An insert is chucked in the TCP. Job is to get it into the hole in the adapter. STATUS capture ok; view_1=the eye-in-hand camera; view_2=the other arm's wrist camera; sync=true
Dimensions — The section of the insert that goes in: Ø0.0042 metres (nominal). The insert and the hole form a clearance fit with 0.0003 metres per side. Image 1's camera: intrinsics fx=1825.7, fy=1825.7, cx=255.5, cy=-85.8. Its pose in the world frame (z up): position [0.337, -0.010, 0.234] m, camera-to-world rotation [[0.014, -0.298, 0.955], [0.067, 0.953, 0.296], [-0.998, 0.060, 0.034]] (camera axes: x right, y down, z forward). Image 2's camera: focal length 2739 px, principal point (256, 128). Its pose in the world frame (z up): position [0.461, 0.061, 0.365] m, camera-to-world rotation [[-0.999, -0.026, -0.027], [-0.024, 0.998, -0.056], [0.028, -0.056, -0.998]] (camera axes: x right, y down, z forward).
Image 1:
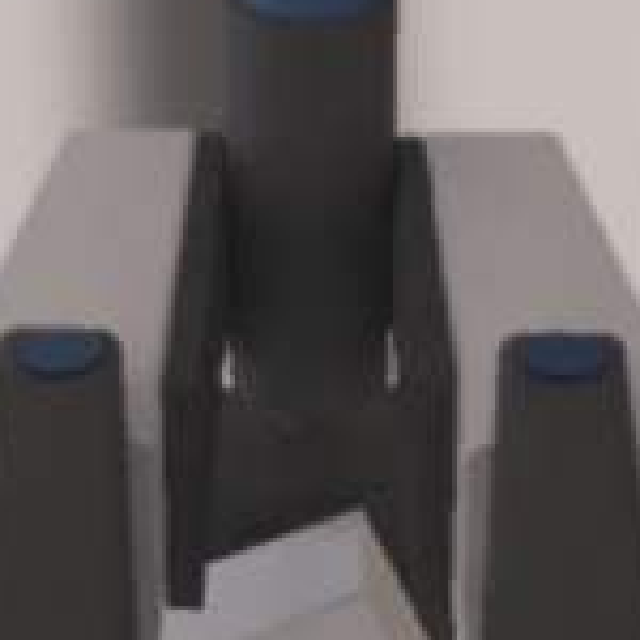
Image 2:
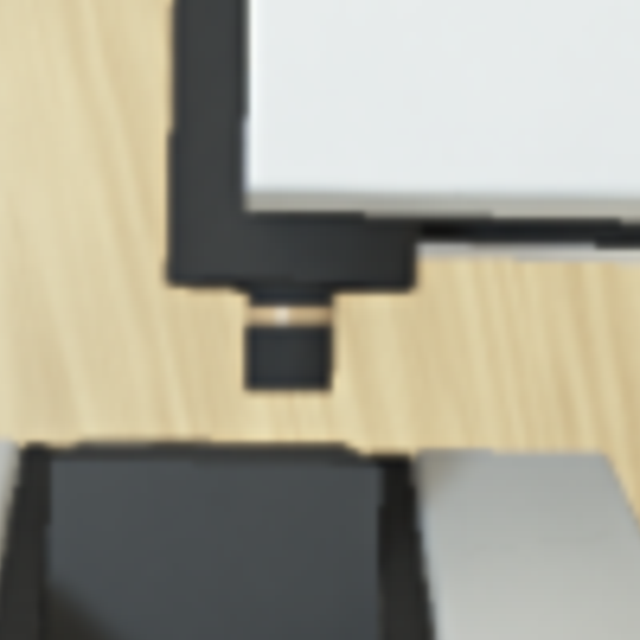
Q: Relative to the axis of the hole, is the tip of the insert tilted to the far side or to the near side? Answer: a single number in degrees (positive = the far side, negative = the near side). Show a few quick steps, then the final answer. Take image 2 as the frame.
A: If it were straight, the insert would be seen about 90° from end-on
It's seen about 91° from end-on
Its back end leans 91 - 90 = 1° to the far side, so its tip points to the near side
=> -1
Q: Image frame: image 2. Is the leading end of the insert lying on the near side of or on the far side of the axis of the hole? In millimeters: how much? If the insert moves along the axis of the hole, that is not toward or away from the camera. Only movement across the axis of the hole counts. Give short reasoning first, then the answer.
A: Image 2: tip at (288, 393), hole at (201, 444)
Image 1: tip at (309, 427), hole at (308, 426)
Let g be the gap along the axis, d the offset away from image 2's camera, and s the offset to the right in image 2
s ≈ 4.0 mm
In image 2 it looks 2.5 mm out along the axis: 1.0 g + 0.02 d = 2.5
In image 1 it looks 0.1 mm across the axis (right is positive): 1.0 d - 0.03 s = 0.1
Solving: g = 2.5 mm, d = 0.2 mm
=> 0.2 mm to the far side
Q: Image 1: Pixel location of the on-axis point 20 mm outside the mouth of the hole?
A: (302, 188)
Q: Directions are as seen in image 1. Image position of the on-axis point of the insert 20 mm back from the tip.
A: (310, 182)
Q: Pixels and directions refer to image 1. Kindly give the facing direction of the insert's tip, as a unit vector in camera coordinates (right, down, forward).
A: [0.01, 0.95, 0.30]
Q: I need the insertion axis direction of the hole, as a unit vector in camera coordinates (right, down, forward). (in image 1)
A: [0.03, 0.95, 0.30]
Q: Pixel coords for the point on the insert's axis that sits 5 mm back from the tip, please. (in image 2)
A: (291, 286)
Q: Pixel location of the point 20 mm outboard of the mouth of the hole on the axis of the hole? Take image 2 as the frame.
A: (212, 17)
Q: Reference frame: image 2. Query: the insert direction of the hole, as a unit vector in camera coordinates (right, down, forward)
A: [-0.02, 1.00, -0.09]
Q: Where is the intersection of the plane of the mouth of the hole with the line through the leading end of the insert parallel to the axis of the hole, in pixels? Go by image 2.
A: (287, 446)
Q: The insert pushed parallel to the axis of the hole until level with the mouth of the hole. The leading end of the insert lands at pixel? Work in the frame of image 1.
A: (310, 456)
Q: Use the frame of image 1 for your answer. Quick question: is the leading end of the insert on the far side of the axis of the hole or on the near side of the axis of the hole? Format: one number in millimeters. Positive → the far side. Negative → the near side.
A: -4.0
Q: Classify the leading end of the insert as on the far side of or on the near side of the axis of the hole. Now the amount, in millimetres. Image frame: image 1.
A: 4.0 mm to the near side
